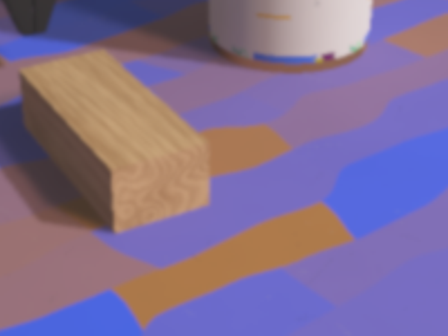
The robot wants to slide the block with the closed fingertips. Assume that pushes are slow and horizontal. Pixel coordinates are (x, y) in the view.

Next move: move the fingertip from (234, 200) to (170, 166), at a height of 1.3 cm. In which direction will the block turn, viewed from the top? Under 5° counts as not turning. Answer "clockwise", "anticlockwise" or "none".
none
